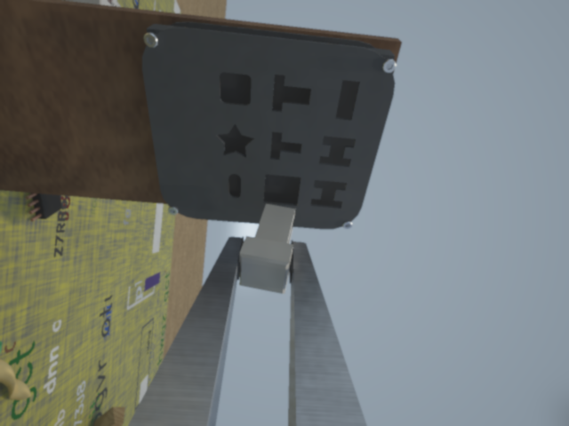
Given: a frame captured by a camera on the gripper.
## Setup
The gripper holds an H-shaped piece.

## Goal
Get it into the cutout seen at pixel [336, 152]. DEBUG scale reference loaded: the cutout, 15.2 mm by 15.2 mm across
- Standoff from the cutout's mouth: 0.0124 m

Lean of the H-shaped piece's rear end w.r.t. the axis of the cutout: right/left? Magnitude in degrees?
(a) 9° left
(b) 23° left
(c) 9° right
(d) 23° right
a

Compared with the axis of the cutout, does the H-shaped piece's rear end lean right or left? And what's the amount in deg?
9° left
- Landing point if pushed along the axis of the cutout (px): (280, 202)
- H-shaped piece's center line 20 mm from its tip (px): (271, 244)
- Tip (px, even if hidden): (279, 216)
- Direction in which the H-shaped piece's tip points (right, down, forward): [0.16, -0.63, 0.76]
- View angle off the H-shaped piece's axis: 41°
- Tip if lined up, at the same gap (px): (339, 165)
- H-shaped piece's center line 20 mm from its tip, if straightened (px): (278, 243)

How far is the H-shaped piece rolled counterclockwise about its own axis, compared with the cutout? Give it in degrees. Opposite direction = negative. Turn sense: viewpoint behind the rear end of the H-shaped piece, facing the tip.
0

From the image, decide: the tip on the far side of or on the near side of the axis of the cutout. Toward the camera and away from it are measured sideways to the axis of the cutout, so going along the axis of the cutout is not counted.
Far side

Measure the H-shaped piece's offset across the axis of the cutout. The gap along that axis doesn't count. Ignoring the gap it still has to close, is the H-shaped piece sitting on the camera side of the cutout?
No

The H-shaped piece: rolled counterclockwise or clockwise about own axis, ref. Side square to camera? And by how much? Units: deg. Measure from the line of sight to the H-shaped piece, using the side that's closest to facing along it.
8° counterclockwise
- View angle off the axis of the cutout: 29°
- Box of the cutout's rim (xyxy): [319, 136, 355, 166]

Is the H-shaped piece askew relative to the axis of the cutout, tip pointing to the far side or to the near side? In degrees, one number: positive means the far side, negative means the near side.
-1
